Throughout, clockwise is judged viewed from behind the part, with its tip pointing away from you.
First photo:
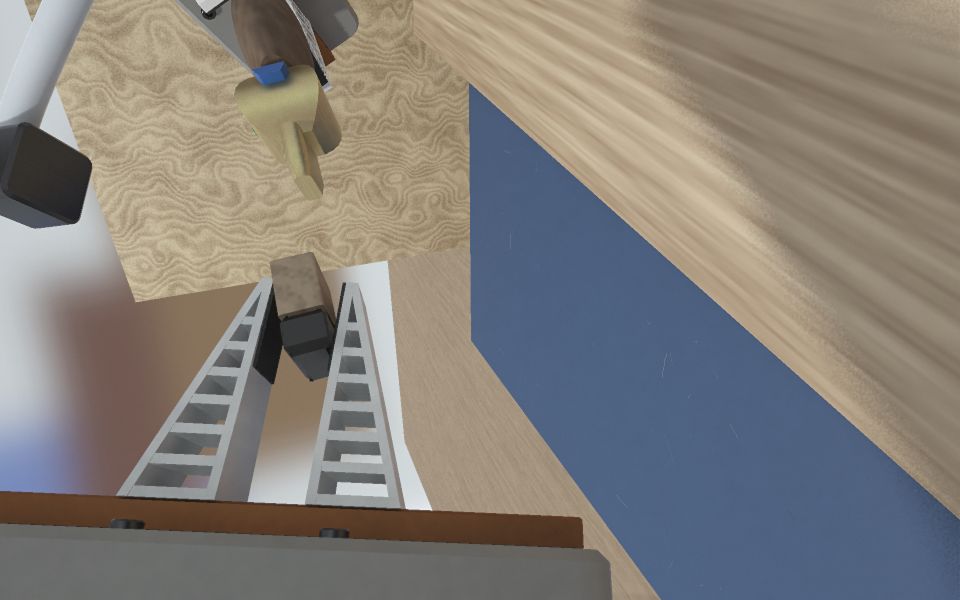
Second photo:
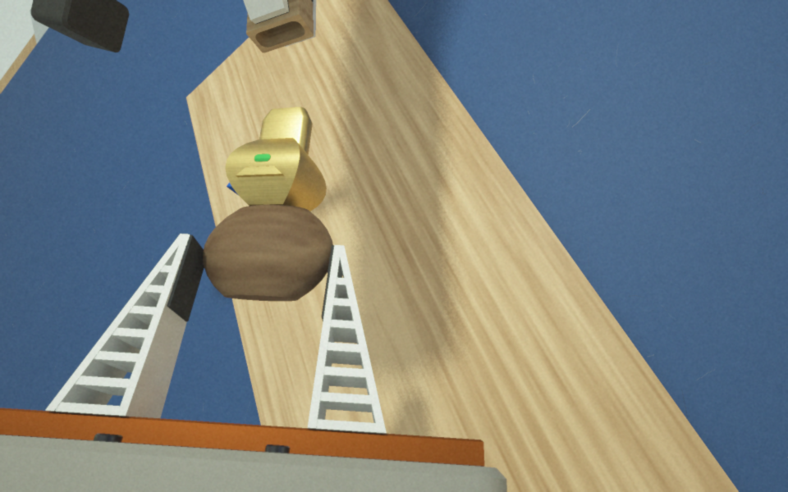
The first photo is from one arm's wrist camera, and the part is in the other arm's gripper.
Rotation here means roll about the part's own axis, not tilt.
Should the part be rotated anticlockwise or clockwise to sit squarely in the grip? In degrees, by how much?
14 degrees clockwise
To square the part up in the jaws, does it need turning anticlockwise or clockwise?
clockwise
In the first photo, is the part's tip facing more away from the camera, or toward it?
toward
